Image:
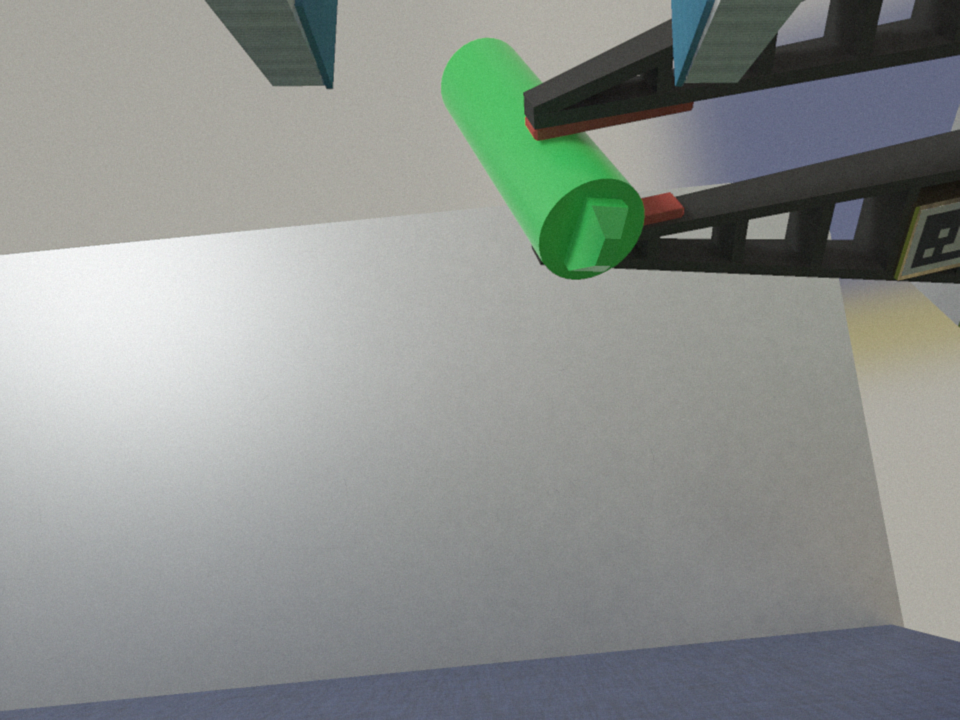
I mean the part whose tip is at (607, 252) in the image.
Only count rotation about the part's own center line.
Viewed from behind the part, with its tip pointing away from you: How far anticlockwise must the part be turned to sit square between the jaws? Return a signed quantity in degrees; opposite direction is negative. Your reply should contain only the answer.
-19
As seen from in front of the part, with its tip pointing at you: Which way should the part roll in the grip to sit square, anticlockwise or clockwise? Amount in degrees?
anticlockwise, 19°
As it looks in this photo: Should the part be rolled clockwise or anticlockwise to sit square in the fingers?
anticlockwise
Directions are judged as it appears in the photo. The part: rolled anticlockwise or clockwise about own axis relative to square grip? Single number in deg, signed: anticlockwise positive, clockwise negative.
-19
